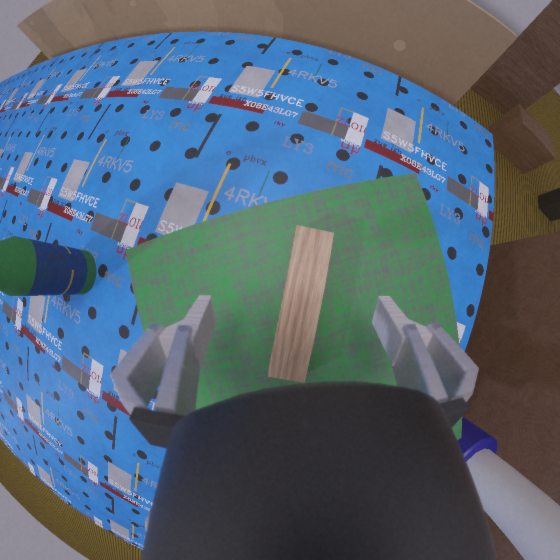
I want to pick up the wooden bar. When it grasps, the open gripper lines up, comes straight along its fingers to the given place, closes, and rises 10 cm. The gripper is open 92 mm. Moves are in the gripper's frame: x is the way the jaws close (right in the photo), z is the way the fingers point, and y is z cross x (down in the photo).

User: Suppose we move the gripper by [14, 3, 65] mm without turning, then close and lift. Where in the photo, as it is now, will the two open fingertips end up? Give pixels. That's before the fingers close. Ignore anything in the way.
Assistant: [250, 265] and [364, 266]

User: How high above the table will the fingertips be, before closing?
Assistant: 14 mm

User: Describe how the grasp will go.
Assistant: It's held firmly, and lifts cleanly.

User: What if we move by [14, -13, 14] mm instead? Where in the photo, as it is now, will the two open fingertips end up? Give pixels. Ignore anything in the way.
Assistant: [239, 277] and [391, 278]

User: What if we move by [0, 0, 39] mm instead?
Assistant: [226, 277] and [357, 278]
